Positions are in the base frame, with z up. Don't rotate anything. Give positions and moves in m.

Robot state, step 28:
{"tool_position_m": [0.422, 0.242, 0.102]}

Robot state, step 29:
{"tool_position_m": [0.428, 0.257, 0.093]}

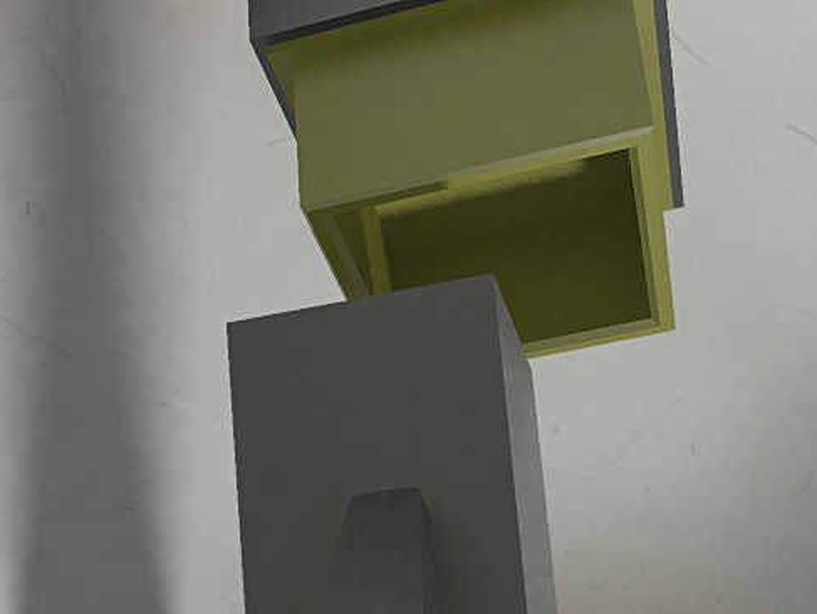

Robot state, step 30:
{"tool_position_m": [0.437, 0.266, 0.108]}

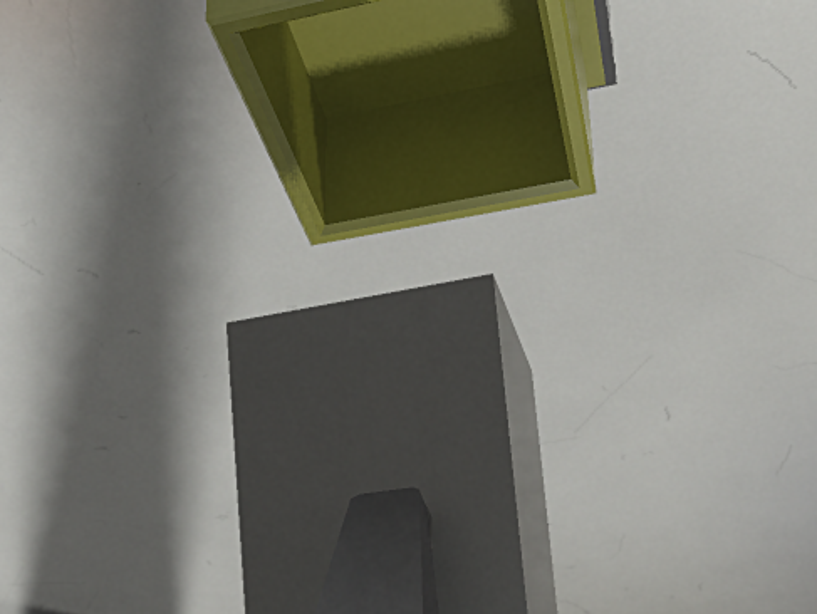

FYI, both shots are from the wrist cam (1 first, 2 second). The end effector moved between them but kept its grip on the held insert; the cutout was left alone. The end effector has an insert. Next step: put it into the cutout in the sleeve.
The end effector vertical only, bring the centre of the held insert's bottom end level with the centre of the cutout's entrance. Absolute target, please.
[0.437, 0.266, 0.083]
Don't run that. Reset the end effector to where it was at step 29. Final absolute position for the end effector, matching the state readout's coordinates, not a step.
[0.428, 0.257, 0.093]
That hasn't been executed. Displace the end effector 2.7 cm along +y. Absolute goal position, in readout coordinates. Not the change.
[0.437, 0.293, 0.108]
